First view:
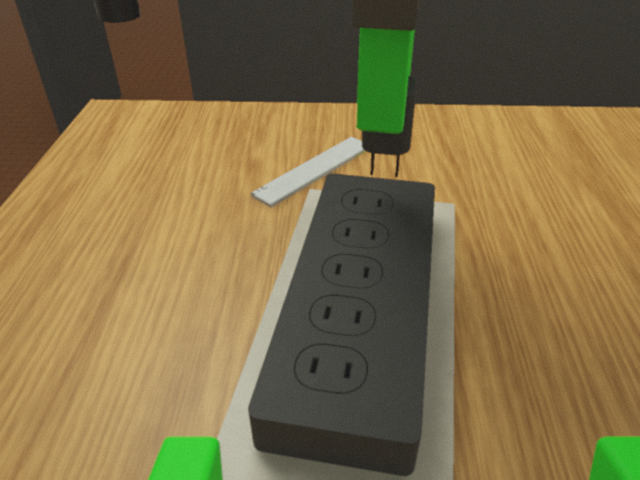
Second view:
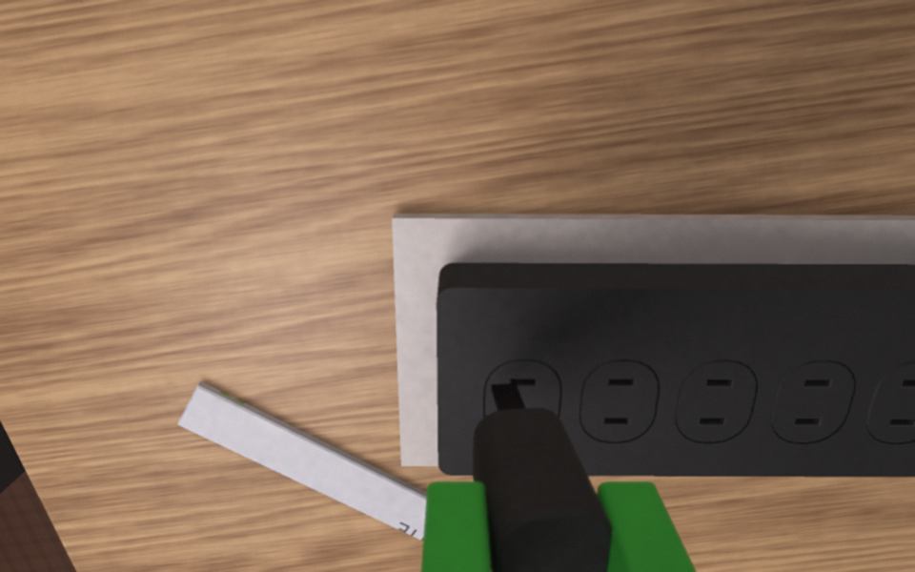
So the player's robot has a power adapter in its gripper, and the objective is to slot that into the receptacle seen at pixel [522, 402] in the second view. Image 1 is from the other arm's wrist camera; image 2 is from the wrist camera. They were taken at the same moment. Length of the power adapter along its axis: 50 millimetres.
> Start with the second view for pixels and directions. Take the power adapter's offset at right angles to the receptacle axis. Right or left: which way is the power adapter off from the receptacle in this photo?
It's off to the left.
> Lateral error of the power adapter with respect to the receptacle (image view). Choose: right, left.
Left
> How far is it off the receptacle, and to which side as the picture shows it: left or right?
5 mm to the left
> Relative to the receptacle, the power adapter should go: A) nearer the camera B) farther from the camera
B
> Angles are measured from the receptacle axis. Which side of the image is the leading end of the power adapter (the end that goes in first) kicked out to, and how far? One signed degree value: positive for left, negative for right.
6°
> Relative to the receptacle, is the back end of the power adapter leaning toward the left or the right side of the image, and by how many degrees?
Toward the right side, 6 degrees
